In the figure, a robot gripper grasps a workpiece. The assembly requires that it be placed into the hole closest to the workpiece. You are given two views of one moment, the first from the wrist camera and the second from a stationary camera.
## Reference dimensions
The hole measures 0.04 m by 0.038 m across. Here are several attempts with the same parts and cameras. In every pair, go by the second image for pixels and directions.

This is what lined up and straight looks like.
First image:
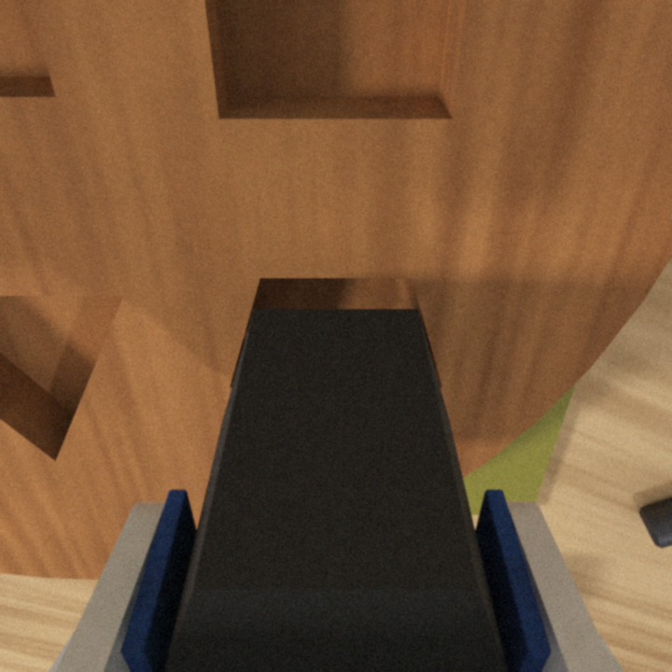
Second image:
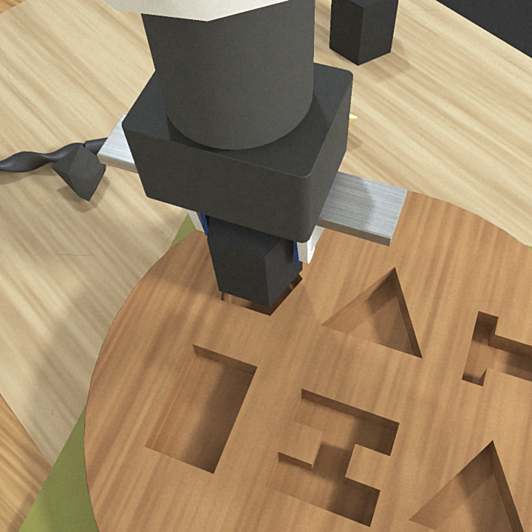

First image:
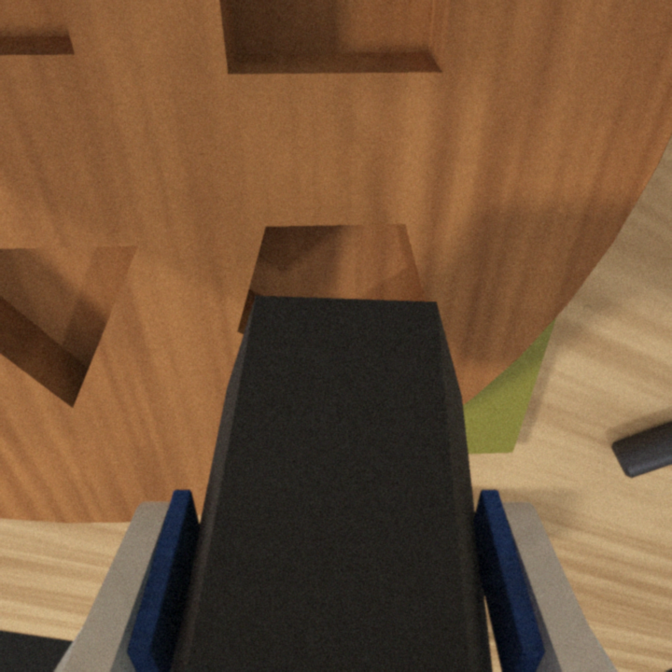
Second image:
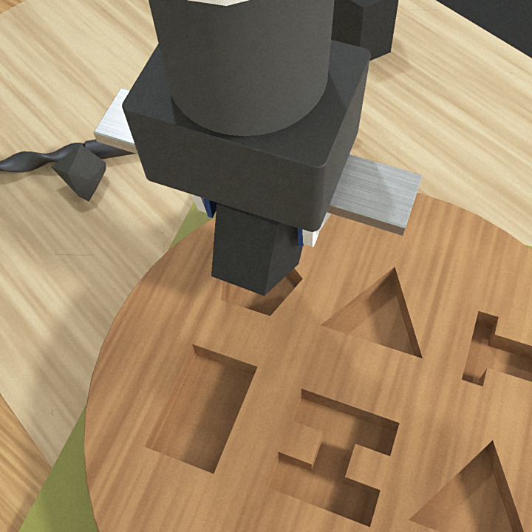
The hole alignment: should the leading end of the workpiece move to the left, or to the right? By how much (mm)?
2.0 mm right

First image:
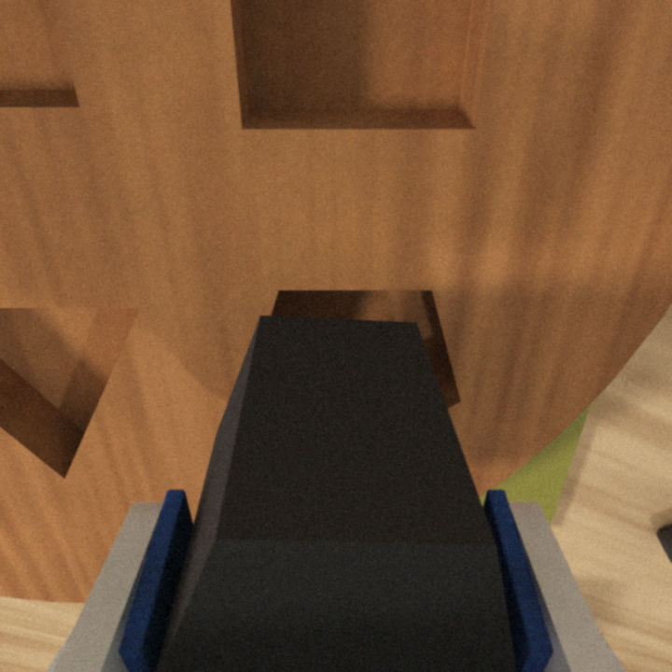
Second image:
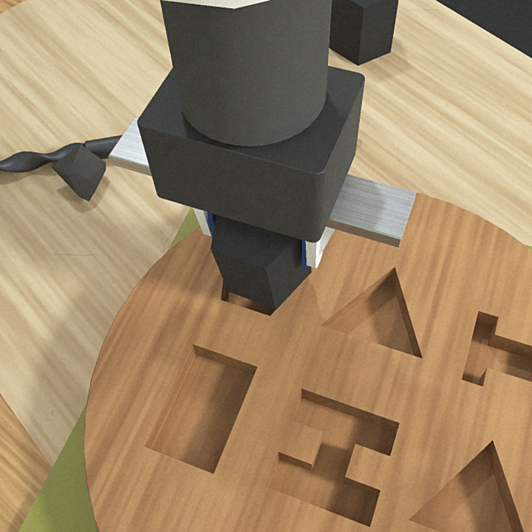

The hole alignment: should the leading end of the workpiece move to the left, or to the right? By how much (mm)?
4.4 mm left

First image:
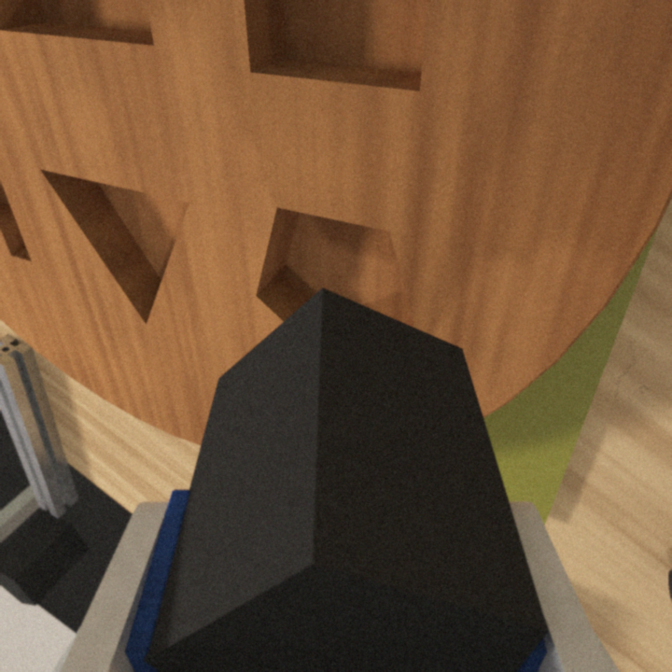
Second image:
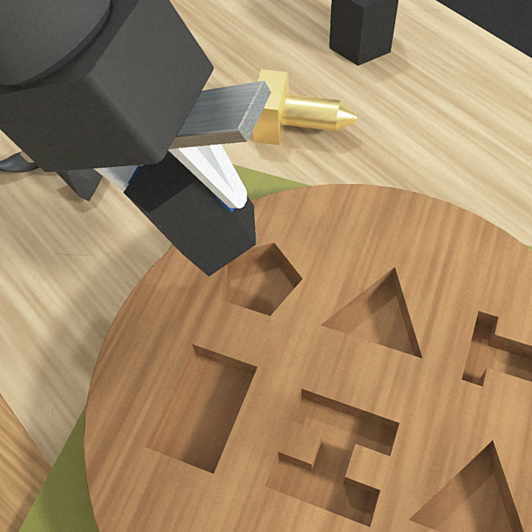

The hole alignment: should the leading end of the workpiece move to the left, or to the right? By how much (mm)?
14.0 mm right

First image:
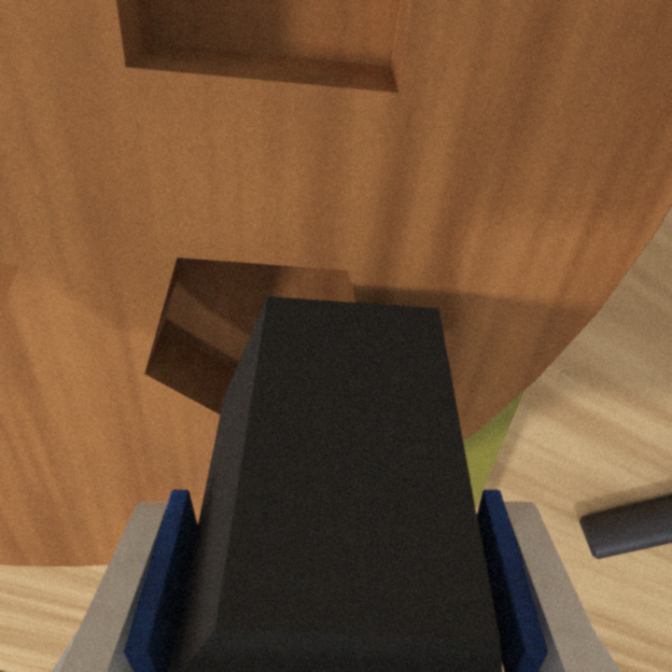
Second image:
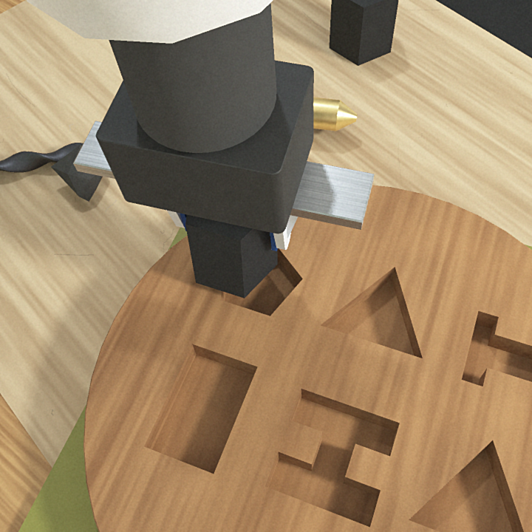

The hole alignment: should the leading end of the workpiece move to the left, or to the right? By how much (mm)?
10.6 mm right
